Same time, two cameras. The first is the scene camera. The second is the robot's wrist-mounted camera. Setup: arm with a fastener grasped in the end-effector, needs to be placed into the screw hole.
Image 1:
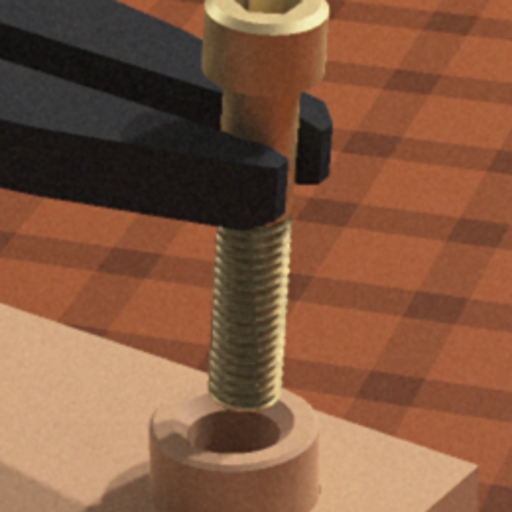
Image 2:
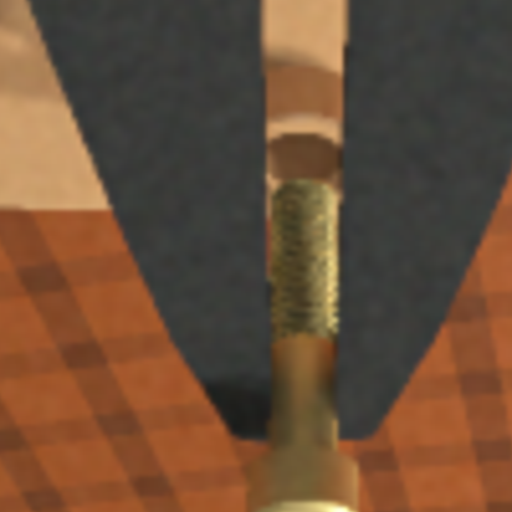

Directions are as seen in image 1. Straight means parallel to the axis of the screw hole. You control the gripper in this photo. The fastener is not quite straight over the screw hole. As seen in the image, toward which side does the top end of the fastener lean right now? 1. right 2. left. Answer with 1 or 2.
1
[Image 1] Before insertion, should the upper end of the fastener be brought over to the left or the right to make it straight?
left
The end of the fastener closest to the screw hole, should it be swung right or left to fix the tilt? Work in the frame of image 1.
It should be swung right.
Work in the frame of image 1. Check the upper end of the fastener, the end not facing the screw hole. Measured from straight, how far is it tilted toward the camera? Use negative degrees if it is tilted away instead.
2°
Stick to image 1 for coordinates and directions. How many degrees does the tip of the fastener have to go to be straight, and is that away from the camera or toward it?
2°, toward the camera
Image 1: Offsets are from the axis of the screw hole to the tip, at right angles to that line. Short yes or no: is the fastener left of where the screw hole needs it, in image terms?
No
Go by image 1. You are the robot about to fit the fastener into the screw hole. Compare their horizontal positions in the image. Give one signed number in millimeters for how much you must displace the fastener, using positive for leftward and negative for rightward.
+0.9 mm
